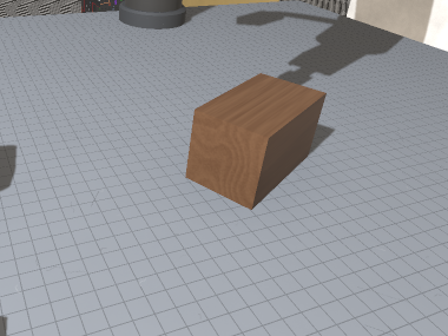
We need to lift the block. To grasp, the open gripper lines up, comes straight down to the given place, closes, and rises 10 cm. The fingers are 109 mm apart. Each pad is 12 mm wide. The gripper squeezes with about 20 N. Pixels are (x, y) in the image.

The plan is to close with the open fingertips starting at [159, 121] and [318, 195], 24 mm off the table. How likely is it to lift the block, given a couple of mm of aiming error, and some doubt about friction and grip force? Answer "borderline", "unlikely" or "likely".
likely
